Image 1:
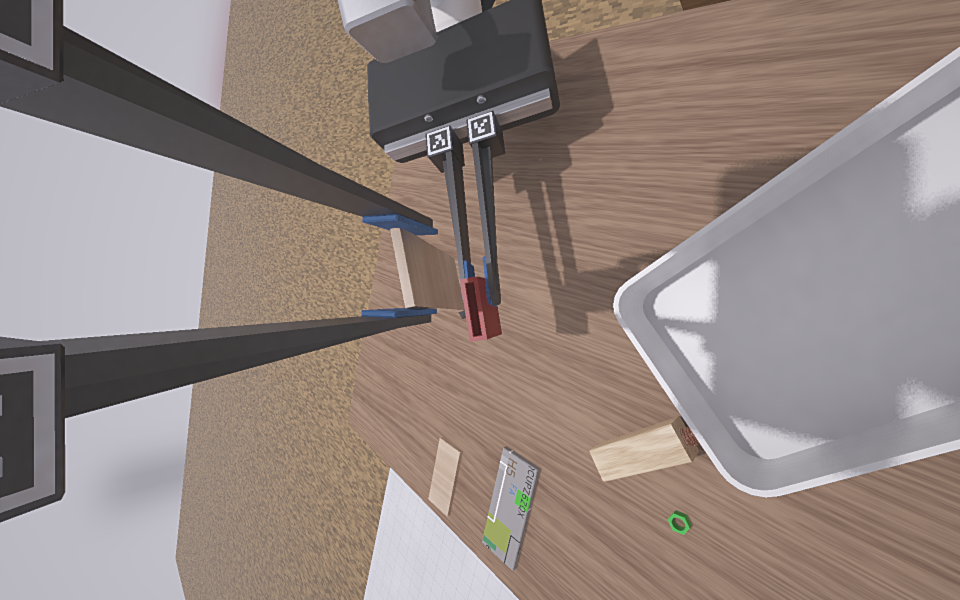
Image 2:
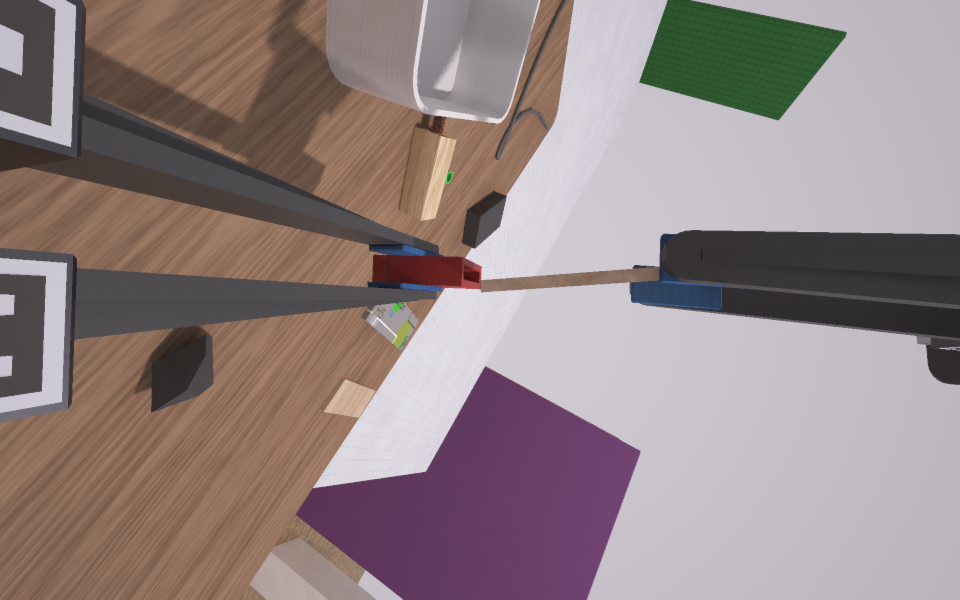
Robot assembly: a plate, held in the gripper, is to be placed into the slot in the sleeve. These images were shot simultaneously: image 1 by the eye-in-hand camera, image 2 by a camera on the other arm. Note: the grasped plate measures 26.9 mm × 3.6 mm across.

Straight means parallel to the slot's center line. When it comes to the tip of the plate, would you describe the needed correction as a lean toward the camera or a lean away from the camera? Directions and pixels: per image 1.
Toward
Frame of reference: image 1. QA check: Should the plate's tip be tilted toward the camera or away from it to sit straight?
The tip should be tilted 5.7° toward the camera.
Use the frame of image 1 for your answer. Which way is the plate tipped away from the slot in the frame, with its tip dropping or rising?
dropping
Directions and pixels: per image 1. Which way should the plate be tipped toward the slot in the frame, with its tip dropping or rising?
rising
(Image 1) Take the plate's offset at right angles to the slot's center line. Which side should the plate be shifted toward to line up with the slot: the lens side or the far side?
the lens side
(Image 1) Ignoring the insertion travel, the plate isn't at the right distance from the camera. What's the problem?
It's too far from the camera.
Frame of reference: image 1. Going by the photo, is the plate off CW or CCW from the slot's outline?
It's off 3.4° CCW.
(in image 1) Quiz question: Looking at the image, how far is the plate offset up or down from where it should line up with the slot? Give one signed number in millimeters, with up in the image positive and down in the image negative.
+12 mm
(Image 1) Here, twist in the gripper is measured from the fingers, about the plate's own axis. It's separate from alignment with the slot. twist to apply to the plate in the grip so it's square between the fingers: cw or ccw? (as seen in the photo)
cw
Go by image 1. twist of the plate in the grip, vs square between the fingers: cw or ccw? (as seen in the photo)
ccw
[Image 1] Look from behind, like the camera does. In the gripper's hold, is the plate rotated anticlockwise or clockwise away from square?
It's rotated anticlockwise by 13.9 degrees.
